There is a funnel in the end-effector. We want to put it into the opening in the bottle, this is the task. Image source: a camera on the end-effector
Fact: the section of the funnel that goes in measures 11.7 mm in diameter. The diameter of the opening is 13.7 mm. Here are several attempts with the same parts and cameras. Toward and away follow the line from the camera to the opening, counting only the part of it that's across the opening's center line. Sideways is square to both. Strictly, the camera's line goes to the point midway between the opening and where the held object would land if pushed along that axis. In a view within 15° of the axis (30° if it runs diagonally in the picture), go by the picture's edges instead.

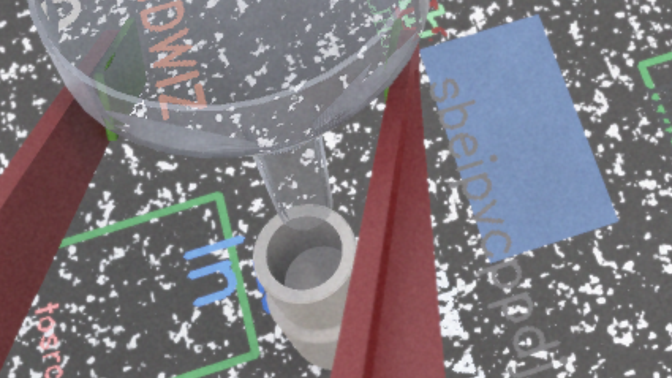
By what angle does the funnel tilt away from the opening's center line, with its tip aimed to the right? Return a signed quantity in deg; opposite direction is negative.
-5.3
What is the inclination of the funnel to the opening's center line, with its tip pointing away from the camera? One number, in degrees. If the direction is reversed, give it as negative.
-8.3
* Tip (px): [305, 205]
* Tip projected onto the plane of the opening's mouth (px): [319, 233]

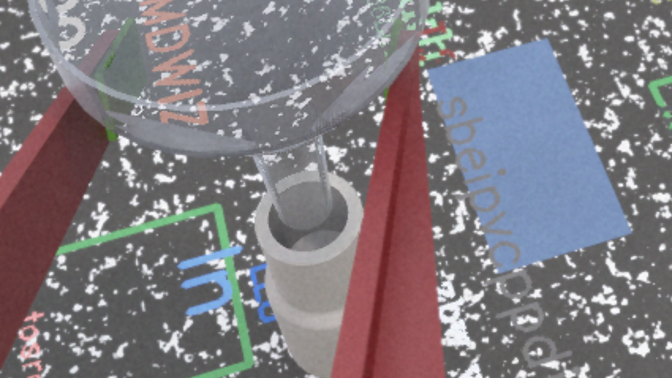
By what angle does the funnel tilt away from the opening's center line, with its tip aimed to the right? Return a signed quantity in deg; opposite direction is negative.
0.0
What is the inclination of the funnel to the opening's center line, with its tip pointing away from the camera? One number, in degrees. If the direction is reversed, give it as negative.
0.0
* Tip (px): [305, 205]
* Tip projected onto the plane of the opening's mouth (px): [308, 215]

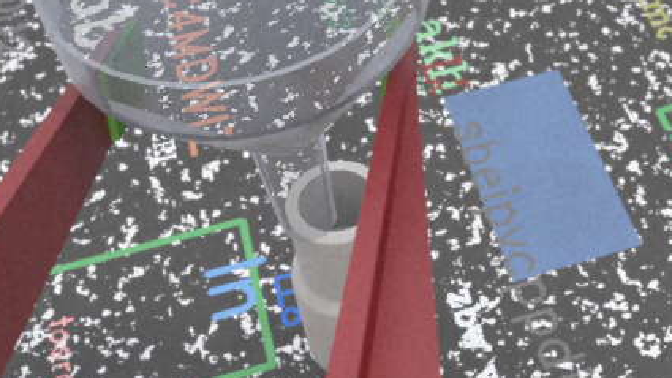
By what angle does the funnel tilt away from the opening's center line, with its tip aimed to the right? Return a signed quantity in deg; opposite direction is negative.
1.5
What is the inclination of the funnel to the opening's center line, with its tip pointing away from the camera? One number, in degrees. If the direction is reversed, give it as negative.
2.1
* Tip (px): [308, 218]
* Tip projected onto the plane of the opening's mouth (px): [316, 253]
